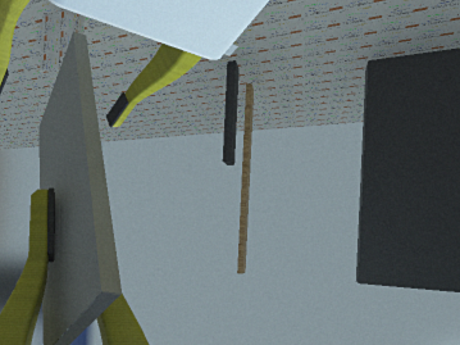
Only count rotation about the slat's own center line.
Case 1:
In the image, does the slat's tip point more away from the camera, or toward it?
away

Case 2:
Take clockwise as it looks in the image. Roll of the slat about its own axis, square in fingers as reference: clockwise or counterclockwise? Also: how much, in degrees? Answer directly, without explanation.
18 degrees clockwise

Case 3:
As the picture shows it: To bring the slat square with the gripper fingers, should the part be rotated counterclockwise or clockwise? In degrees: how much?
18 degrees counterclockwise
